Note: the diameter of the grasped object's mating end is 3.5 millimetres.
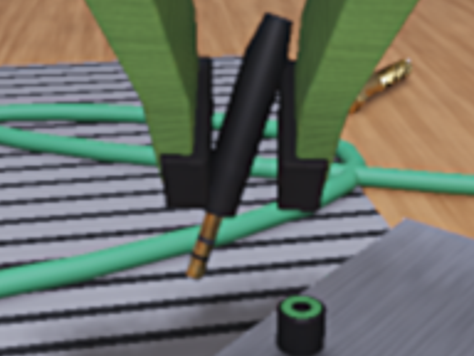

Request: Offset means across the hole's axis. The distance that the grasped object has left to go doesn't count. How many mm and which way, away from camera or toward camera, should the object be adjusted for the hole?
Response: 9 mm toward the camera.
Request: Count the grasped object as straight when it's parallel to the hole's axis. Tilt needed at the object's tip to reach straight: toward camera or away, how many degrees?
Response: Away, 7°
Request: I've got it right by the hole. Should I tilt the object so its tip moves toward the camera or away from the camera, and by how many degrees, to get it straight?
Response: Tip away from the camera, 7°
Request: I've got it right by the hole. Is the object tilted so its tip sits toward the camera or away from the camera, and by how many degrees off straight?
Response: Tip toward the camera, 7°
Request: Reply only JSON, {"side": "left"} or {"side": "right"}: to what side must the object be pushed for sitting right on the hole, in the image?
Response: {"side": "right"}
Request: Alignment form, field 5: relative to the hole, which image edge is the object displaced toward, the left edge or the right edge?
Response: Left edge
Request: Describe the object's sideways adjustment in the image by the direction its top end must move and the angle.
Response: Left, 18°
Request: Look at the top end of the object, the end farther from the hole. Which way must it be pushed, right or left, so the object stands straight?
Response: Left
